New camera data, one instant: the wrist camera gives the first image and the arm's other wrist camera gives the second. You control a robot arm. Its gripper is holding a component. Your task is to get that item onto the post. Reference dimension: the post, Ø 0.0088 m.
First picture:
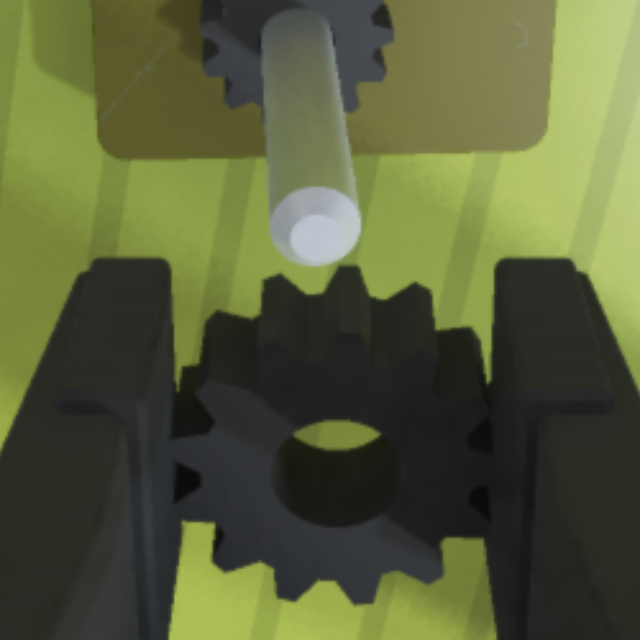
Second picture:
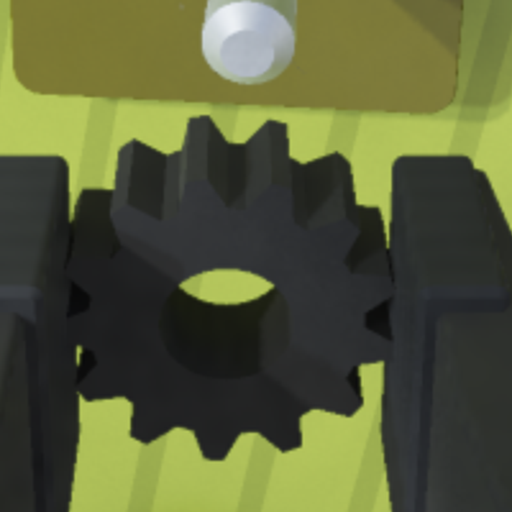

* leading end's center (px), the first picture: (336, 399)
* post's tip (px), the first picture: (316, 237)
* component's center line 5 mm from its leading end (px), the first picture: (336, 446)
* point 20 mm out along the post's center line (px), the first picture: (330, 379)
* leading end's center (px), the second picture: (226, 252)
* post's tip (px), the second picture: (246, 53)
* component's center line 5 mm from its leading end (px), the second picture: (226, 298)
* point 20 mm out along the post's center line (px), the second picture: (232, 186)
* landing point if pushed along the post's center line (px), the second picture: (245, 74)
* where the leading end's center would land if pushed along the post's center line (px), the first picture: (317, 217)
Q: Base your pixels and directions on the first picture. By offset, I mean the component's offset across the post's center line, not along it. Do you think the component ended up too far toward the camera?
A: Yes
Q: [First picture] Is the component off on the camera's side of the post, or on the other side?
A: the camera's side
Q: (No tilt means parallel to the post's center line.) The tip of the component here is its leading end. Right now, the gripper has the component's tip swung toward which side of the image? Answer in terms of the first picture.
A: Right
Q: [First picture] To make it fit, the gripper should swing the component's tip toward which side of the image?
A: Left
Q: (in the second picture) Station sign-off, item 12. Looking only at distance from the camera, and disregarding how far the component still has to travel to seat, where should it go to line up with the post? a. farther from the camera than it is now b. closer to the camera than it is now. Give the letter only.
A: b
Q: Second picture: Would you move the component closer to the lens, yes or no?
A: Yes
